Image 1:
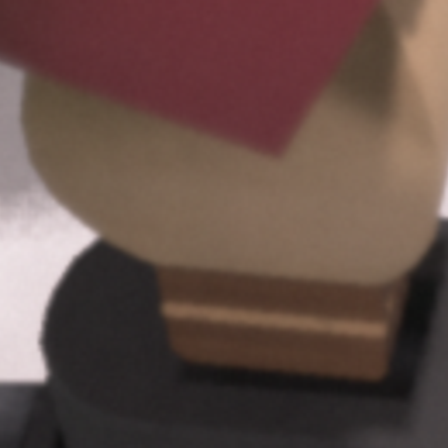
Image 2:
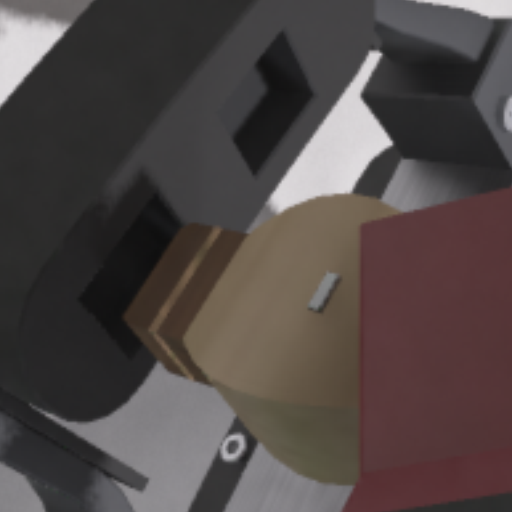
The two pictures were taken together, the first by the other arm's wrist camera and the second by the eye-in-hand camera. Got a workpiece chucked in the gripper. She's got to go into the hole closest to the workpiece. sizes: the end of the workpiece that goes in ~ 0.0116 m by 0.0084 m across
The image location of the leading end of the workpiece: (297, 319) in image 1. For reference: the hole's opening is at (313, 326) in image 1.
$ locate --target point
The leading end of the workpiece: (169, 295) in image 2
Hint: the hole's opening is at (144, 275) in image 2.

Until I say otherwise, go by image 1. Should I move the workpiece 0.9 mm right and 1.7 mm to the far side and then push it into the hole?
No. Swing the workpiece's back end 2° to the far side, pivoting on its leading end. Then make that move, and slide it straight in.
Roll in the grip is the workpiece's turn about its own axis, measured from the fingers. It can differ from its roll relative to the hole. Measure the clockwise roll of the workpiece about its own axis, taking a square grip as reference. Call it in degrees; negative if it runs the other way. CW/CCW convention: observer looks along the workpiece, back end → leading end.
5
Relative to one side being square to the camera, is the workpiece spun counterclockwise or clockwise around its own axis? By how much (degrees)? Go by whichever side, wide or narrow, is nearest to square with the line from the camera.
clockwise, 16°
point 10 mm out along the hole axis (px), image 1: (293, 192)
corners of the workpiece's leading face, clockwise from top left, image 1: (219, 262), (401, 280), (377, 379), (188, 360)
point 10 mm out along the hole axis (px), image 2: (223, 298)
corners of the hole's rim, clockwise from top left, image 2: (158, 192), (201, 255), (131, 357), (80, 299)
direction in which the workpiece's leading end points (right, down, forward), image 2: [-0.82, -0.28, 0.50]
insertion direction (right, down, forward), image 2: [-0.79, -0.30, 0.54]
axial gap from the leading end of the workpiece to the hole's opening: 2.4 mm
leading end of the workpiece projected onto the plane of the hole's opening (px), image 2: (151, 289)
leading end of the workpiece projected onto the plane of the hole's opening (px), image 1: (301, 350)
